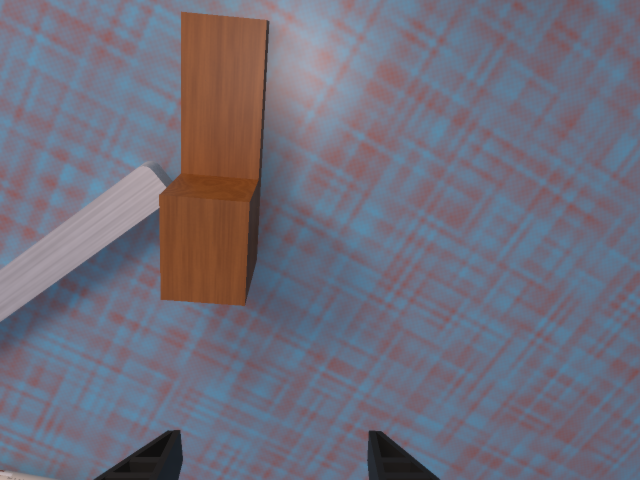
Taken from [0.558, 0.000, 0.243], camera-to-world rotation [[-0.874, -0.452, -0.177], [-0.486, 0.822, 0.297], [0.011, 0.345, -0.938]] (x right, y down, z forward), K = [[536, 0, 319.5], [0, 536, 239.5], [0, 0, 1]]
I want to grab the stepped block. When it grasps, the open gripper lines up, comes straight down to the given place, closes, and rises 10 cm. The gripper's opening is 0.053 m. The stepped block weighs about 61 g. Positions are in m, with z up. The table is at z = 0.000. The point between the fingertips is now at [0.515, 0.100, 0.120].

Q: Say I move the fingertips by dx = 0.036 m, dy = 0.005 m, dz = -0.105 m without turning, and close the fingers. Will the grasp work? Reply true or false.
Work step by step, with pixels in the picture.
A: Open fingertips: [158, 261] and [273, 261]
Their height above the table: 0.015 m
Way in: clear.
The fingers overlap it by 0.034 m from their tips.
Width at the pads: 0.034 m
Once gripped, the pads press on it head-on.
Weight: about 61 g
Center of mass: [217, 192], 0.036 m horizontally from the middle of where it's gripped
The pads can hold that.
Answer: true

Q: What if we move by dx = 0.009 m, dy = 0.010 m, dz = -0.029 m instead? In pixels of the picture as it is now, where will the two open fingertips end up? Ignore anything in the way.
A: [163, 394] and [320, 395]

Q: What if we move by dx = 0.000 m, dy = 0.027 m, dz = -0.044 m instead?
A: [179, 413] and [320, 413]

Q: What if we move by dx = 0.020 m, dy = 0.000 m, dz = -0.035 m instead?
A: [152, 349] and [308, 350]

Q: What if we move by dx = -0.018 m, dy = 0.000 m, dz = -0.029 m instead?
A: [250, 406] and [405, 406]

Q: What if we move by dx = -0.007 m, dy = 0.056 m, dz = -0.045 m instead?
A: [166, 470] and [300, 470]

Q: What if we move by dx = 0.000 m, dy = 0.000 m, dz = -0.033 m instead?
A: [204, 377] and [358, 377]
